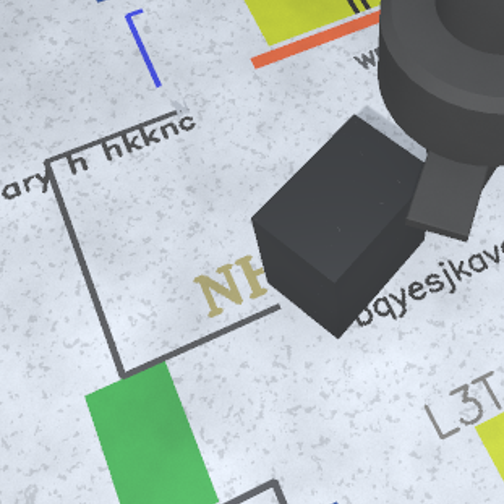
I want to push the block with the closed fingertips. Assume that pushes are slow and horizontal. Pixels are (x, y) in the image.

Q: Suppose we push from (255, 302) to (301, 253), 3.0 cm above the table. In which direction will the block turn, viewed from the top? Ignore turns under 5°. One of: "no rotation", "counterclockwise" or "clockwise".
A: clockwise
